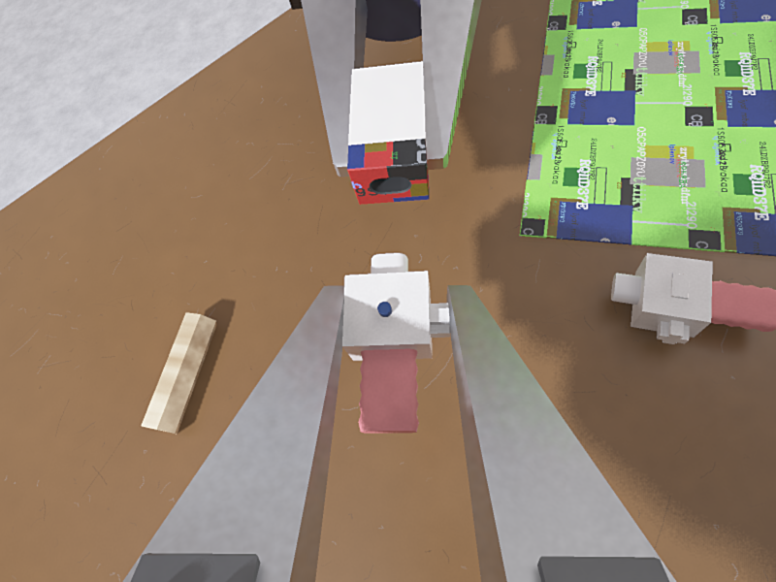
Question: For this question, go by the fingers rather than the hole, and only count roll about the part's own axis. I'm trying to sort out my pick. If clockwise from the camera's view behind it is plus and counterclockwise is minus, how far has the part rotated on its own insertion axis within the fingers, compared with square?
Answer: -7°
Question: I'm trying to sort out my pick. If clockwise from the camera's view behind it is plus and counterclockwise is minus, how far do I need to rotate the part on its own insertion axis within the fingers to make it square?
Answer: 7°
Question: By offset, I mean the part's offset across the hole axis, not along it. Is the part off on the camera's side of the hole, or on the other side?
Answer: the other side
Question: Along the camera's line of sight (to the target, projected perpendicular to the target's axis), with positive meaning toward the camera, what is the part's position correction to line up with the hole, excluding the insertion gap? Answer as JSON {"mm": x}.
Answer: {"mm": 3.5}
